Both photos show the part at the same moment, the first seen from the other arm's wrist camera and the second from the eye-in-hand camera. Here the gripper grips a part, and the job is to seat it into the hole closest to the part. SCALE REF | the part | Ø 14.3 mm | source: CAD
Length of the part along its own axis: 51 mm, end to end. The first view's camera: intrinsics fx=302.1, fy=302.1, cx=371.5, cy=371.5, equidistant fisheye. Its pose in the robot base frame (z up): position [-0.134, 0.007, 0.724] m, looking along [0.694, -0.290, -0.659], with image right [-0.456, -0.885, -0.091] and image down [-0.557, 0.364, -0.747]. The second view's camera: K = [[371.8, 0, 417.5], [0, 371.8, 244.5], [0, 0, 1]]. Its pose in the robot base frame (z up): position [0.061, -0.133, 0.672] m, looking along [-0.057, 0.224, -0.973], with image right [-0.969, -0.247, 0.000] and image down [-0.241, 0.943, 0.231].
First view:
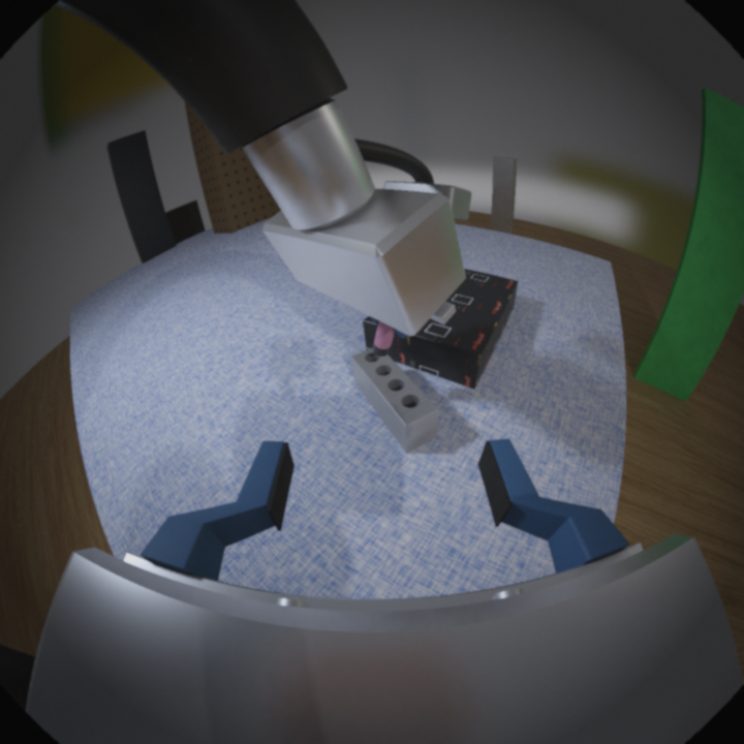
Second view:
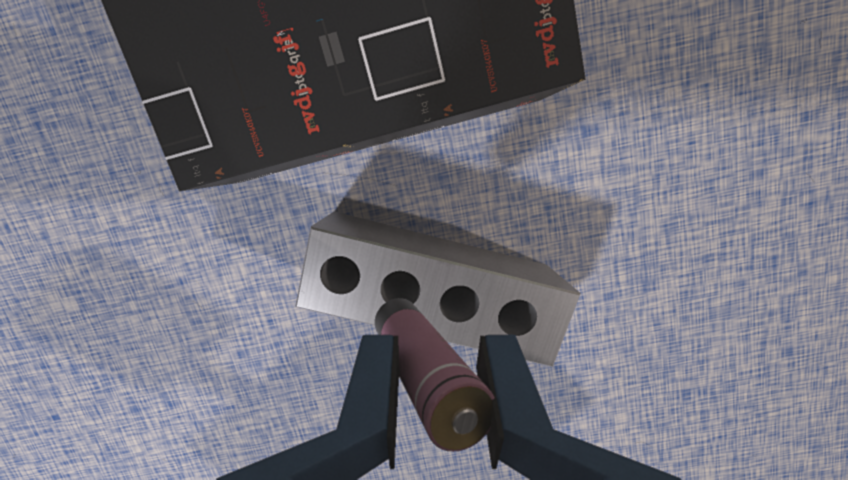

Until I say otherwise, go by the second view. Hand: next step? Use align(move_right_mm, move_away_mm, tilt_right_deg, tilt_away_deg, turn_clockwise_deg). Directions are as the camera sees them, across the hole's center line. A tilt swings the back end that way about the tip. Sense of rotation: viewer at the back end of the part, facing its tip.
align(-0.1, -1.2, -17, 5, 0)
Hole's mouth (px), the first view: (383, 370)
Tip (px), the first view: (380, 350)
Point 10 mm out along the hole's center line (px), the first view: (382, 362)
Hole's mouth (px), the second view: (400, 289)
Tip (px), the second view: (396, 319)
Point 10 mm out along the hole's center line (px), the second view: (399, 299)
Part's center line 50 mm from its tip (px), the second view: (463, 418)
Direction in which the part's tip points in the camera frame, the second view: [-0.30, -0.18, 0.94]
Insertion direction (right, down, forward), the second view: [0.00, -0.23, 0.97]
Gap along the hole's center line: 24 mm
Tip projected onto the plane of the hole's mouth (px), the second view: (400, 292)
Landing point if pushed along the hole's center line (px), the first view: (382, 370)
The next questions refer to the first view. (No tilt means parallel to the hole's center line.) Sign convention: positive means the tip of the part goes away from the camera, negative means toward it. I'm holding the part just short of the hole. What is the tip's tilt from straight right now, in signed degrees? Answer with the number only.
12
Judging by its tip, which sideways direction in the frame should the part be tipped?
Right
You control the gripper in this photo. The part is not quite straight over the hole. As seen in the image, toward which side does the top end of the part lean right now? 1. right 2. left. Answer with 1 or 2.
1
